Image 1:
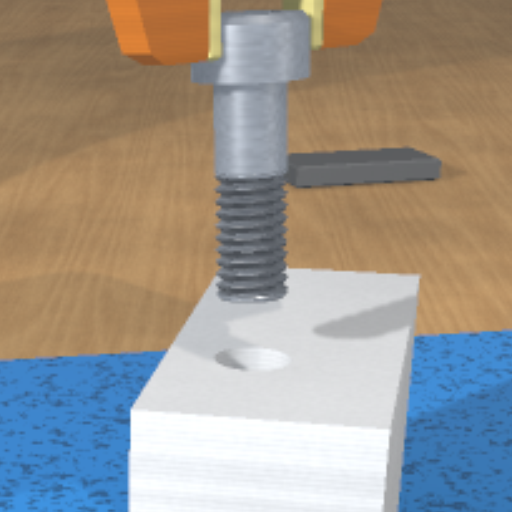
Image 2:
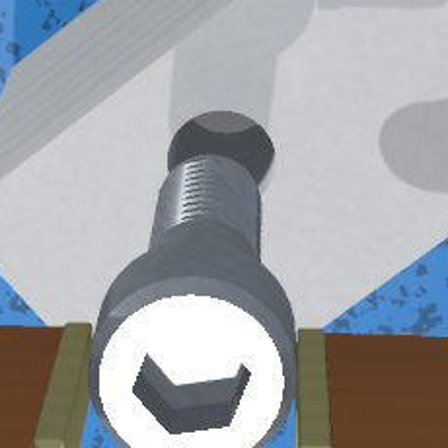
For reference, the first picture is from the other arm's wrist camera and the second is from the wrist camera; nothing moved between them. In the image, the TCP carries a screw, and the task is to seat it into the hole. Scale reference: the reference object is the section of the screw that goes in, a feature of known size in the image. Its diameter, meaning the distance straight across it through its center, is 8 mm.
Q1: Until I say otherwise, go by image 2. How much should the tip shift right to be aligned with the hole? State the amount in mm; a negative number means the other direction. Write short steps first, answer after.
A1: Tip at [209, 201], hole at [221, 161]
Gap along the axis ≈ 7.3 mm
Pushed straight in, it lands at [213, 162]
Its miss has a component of 8.2 px left
Scale that way ≈ 12.56 px/mm
Offset = 8.2 / 12.56 = 0.7 mm
So: 0.7
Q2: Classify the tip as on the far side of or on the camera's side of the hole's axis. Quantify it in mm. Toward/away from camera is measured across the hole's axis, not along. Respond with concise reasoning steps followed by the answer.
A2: Image 2: tip at [209, 201], hole at [221, 161]
Image 1: tip at [251, 296], hole at [252, 358]
Let g be the gap along the axis, d the offset away from image 2's camera, and s the offset to the right in image 2
s ≈ -0.7 mm
In image 2 it looks 3.1 mm out along the axis: 0.41 g + 0.91 d + 0.01 s = 3.1
In image 1 it looks 6.8 mm out along the axis: 0.96 g - 0.23 d + 0.19 s = 6.8
Solving: g = 7.3 mm, d = 0.1 mm
So: 0.1 mm to the far side
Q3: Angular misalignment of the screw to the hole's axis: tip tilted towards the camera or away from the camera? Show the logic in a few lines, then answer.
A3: Tip at [209, 201]
20 mm back along its center line: [198, 315]
If it were straight, that would be at [198, 338]
The difference has a component of 22.2 px towards the camera
At about 14.12 px/mm, that's 22.2 / 14.12 = 1.6 mm
Its tail end leans asin(1.6 / 20) = 5° that way, so its tip points away from the camera
So: Away
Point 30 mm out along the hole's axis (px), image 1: [266, 79]
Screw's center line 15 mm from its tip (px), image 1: [250, 155]
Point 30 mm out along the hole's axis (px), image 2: [207, 359]
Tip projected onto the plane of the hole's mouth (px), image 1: [248, 360]
